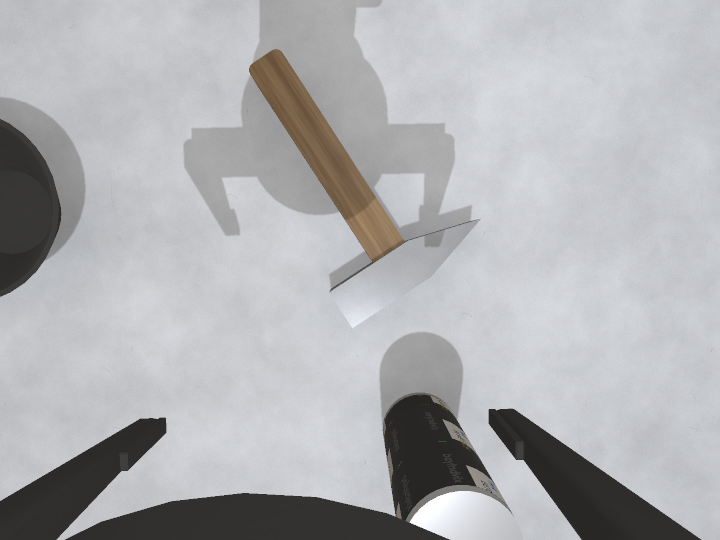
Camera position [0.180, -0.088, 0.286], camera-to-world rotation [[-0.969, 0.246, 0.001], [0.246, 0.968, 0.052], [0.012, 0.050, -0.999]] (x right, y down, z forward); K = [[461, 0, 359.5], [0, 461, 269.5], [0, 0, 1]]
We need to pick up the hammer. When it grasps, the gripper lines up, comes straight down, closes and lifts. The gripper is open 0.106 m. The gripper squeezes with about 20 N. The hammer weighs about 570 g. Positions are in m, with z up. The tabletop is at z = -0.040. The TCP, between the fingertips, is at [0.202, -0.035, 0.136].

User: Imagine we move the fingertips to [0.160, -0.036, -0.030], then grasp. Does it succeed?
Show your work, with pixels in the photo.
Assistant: Open fingertips: [323, 315] and [477, 311]
Their height above the table: 0.010 m
Way in: clear.
The fingers overlap it by 0.018 m from their tips.
They meet a corner or a slope.
That's too steep for friction to hold.
Answer: No.

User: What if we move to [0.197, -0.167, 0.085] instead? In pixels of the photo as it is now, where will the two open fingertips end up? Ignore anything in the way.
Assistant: [145, 79] and [394, 74]

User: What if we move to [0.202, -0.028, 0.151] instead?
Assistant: [152, 464] and [507, 455]

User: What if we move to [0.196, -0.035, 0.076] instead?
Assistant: [233, 370] and [462, 364]

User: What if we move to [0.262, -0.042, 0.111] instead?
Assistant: [36, 419] and [313, 412]

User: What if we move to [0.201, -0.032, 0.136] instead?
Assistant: [171, 432] and [492, 424]

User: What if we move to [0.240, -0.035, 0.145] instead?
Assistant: [36, 464] and [377, 455]

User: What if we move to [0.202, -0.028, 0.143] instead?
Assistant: [163, 453] and [499, 443]

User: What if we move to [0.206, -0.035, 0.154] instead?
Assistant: [128, 451] and [491, 442]
